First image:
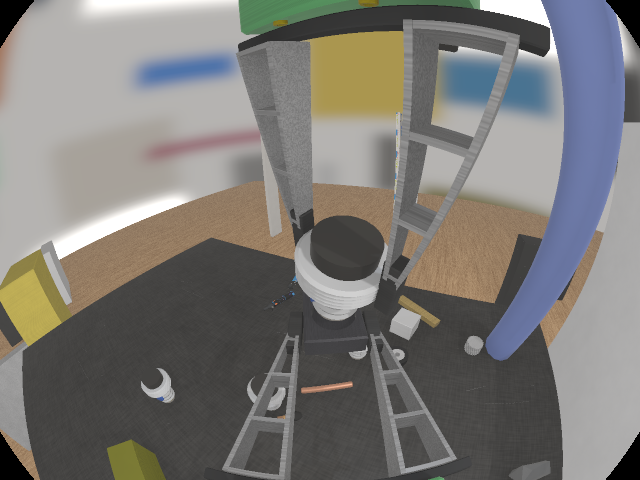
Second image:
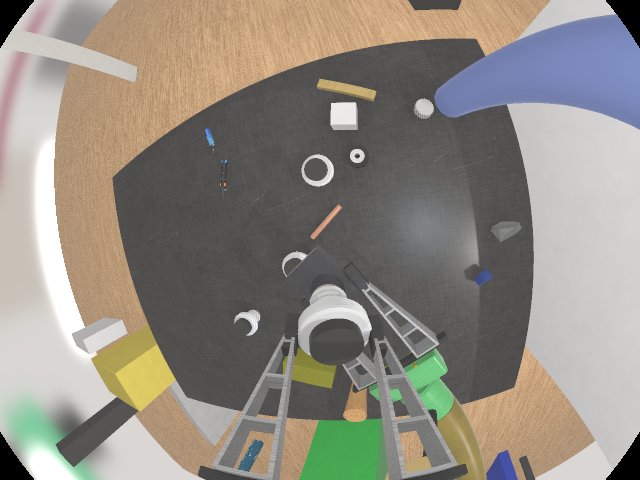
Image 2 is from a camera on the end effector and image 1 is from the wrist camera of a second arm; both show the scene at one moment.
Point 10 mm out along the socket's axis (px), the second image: (326, 294)
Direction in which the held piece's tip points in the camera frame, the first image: [-0.06, 0.72, 0.69]

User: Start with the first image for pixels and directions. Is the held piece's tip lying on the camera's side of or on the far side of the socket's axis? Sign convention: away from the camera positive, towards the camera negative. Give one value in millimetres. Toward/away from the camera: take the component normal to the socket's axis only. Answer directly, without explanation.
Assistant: -2.2
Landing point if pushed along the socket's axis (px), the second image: (329, 291)
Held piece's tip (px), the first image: (334, 303)

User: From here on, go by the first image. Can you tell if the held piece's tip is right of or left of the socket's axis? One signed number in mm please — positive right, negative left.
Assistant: 0.3
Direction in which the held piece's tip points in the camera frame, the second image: [-0.07, -0.35, 0.93]
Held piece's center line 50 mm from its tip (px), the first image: (345, 252)
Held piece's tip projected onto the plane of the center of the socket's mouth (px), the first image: (334, 314)
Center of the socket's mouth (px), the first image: (333, 312)
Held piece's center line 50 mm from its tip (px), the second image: (335, 338)

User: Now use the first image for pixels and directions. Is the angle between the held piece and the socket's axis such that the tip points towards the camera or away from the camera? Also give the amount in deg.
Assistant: Away, 14°

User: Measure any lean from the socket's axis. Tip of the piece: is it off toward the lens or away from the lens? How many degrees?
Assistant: Away from the lens, 14°
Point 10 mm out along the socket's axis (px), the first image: (334, 302)
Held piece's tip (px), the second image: (327, 297)
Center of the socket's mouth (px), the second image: (327, 289)
